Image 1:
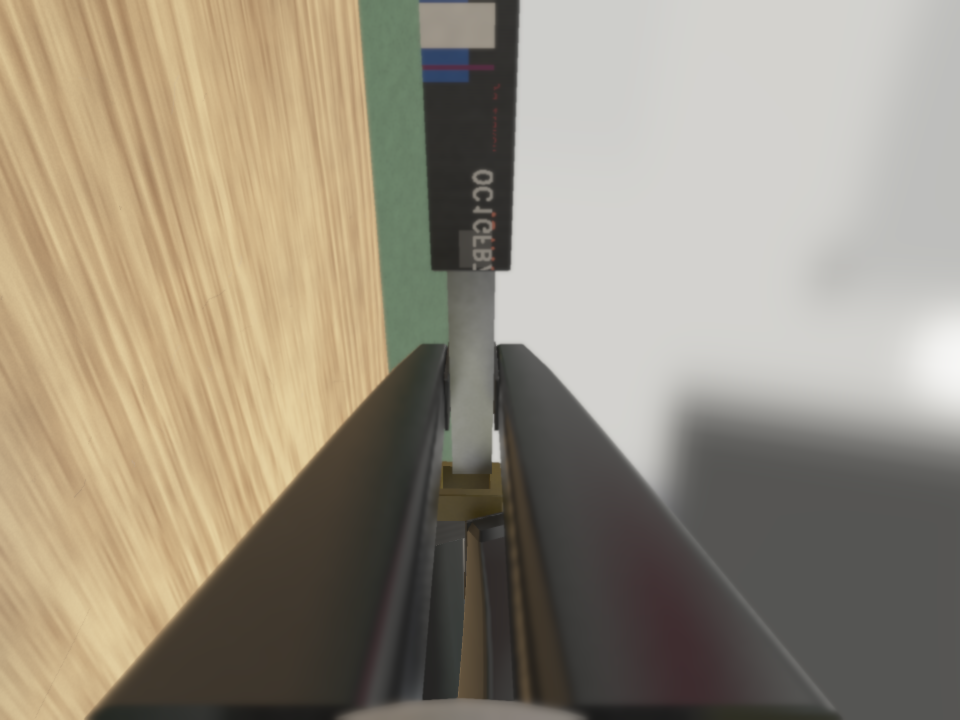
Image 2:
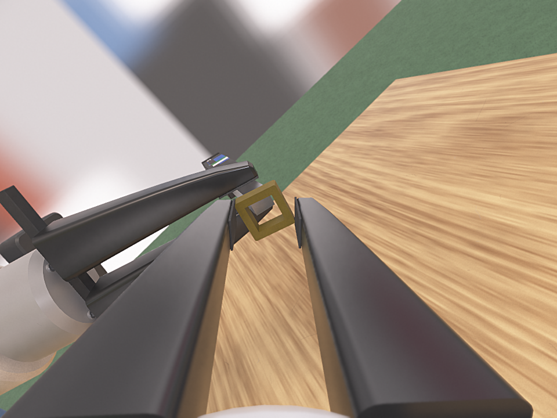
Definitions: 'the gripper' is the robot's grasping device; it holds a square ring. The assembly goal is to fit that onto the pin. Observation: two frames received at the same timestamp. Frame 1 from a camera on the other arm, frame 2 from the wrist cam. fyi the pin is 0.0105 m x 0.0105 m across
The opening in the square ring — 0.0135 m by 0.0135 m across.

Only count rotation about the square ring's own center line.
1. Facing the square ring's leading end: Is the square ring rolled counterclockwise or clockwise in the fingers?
clockwise
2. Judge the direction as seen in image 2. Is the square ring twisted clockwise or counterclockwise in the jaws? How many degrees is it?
counterclockwise, 26.3°
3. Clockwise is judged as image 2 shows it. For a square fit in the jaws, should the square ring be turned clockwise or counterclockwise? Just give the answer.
clockwise
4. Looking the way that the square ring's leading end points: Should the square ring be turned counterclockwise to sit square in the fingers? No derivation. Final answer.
no
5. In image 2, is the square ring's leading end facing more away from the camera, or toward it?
away
